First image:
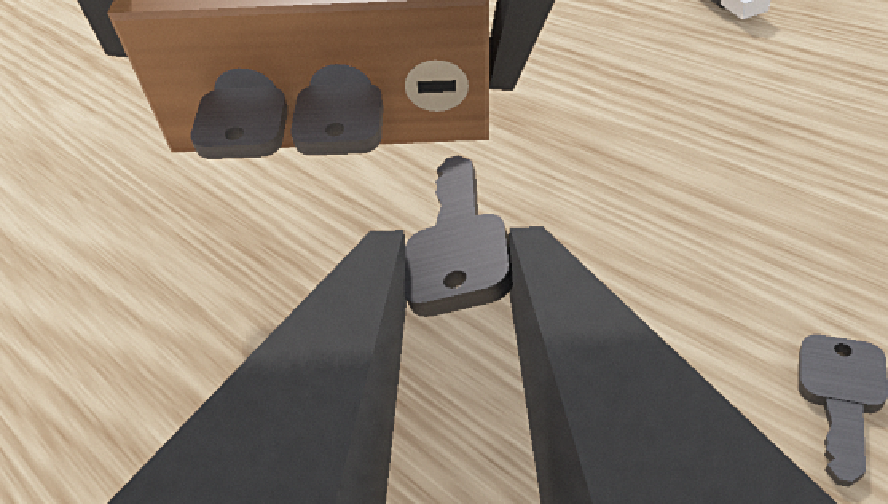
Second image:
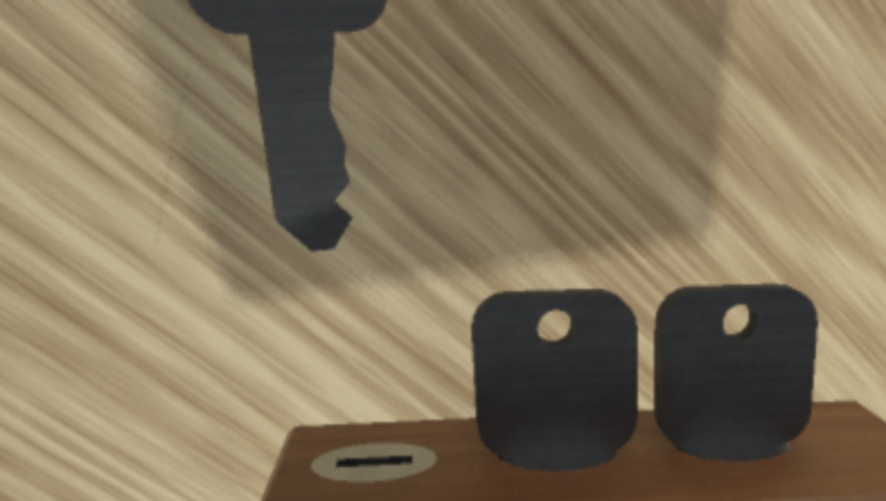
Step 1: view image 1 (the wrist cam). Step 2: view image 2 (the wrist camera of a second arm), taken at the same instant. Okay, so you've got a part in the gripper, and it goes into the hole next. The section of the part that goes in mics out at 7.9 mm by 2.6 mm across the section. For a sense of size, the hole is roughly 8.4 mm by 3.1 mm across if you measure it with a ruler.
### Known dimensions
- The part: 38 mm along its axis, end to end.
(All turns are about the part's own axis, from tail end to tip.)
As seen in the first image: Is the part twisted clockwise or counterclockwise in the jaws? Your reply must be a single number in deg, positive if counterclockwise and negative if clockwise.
17
